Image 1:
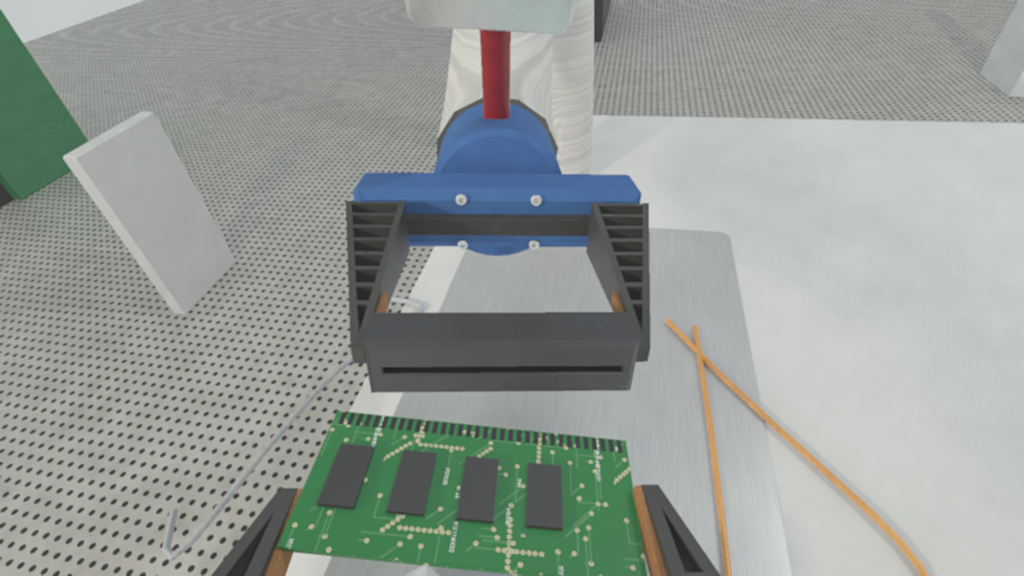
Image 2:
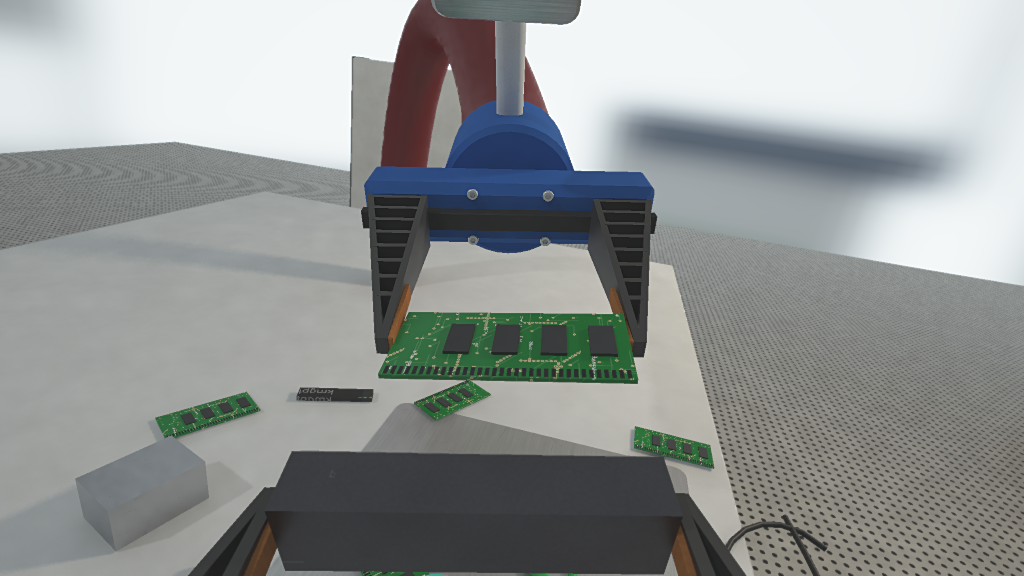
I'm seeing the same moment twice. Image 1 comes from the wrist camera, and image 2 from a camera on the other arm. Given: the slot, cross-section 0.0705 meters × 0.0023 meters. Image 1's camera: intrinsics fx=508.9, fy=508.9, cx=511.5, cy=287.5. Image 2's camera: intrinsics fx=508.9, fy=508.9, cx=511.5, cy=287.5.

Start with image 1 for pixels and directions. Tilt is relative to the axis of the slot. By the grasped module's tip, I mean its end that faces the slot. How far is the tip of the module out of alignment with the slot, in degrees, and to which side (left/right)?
5 degrees, right

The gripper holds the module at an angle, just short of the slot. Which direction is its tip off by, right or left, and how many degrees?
Right, 5 degrees

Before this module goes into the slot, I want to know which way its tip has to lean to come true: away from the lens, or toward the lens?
Away from the lens

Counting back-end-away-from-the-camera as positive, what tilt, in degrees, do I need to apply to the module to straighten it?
-3 degrees

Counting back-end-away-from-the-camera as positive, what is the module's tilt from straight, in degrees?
3 degrees

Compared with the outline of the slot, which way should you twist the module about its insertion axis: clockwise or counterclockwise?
Twist it counterclockwise.

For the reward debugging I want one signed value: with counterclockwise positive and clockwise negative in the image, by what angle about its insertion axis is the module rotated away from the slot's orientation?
-4°

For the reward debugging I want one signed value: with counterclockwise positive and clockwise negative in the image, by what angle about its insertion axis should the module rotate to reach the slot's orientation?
4°

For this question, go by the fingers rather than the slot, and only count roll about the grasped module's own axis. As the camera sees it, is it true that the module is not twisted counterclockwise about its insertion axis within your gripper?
Yes

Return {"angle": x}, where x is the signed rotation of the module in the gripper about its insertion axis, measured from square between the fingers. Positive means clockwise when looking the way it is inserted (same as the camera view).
{"angle": 3}

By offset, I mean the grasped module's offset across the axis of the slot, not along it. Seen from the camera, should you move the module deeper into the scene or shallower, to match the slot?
Deeper

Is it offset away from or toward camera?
Toward

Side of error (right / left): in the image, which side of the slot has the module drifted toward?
Left

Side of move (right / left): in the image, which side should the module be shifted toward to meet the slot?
Right

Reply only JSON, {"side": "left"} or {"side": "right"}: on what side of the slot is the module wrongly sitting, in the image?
{"side": "left"}
